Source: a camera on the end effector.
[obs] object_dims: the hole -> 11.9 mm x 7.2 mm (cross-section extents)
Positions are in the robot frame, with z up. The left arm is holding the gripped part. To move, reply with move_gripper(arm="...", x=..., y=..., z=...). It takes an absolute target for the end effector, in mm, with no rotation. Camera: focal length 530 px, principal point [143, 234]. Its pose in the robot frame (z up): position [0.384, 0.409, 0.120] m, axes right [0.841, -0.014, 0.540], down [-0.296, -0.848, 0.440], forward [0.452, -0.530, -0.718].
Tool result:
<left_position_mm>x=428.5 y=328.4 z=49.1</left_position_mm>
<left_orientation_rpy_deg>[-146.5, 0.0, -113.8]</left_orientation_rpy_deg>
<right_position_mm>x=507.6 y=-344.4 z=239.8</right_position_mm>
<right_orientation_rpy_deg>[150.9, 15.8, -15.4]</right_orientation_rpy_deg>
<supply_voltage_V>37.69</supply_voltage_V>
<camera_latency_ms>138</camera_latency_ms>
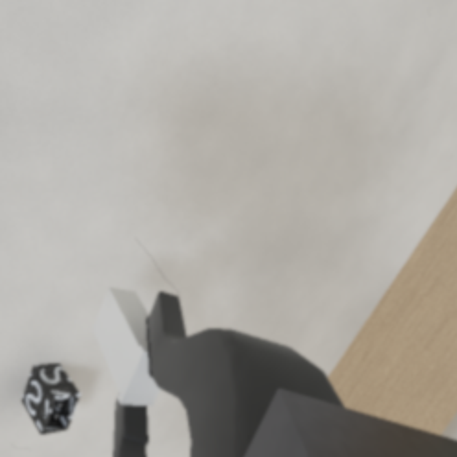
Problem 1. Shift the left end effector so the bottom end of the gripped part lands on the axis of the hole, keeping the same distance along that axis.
move_gripper(arm="left", x=419.2, y=277.7, z=49.1)
